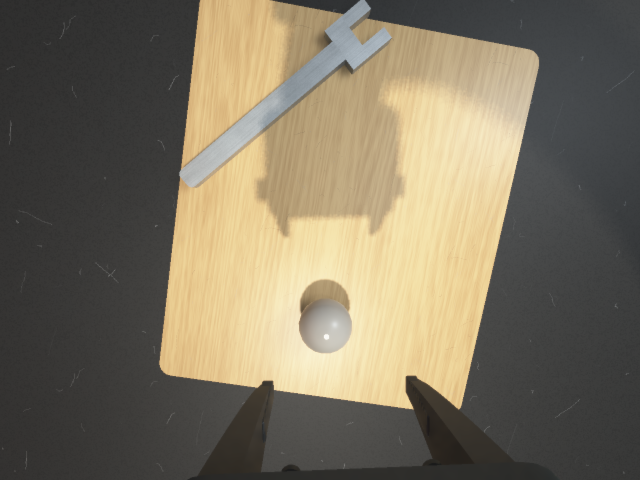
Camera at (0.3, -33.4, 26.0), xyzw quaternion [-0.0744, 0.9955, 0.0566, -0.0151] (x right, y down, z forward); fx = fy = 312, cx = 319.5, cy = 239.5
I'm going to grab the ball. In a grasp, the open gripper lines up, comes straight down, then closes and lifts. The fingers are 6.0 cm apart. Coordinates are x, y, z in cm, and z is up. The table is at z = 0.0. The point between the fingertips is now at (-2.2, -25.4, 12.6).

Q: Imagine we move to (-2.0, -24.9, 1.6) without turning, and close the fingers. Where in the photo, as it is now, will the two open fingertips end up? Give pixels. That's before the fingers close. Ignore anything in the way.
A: (287, 314) and (362, 312)

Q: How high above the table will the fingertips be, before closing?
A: 1.6 cm

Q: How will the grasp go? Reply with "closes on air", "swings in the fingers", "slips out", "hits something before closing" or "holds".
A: holds
